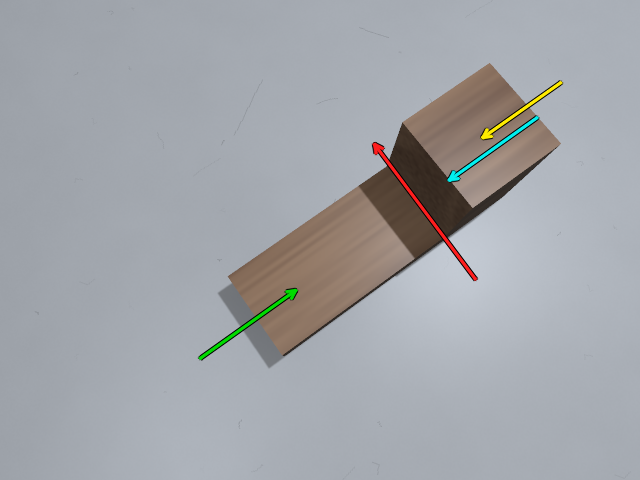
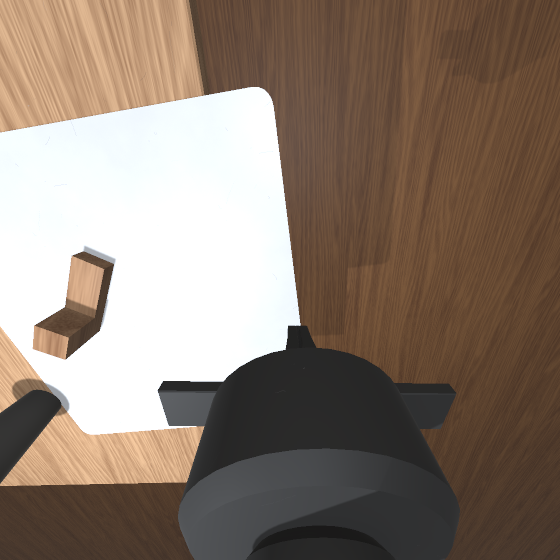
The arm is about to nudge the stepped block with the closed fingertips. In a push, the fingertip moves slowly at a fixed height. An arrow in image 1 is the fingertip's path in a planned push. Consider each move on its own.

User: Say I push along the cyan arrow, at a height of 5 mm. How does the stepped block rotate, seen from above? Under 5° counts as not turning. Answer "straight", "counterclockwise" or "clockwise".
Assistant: straight

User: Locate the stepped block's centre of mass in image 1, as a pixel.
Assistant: (410, 202)

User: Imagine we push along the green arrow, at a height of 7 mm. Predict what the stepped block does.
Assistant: It slides along with almost no turn.
